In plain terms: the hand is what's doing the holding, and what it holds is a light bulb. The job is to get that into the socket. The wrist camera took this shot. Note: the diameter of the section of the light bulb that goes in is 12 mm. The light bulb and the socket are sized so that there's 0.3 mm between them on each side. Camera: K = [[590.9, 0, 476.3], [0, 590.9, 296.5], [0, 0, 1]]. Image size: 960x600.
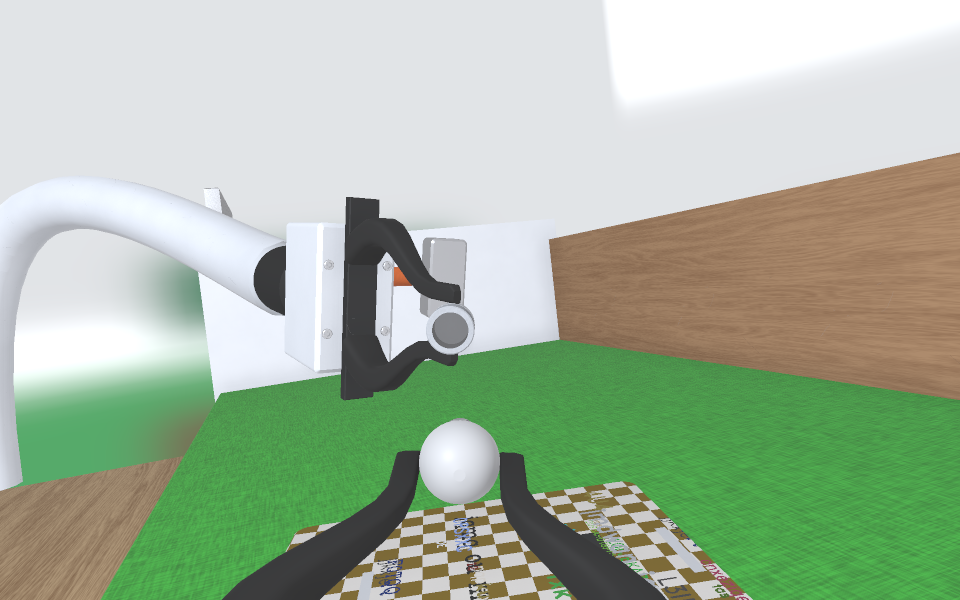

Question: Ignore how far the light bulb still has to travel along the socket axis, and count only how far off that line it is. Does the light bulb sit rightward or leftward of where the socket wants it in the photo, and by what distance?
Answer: Rightward, 3.8 mm
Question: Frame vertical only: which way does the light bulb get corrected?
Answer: Toward the top
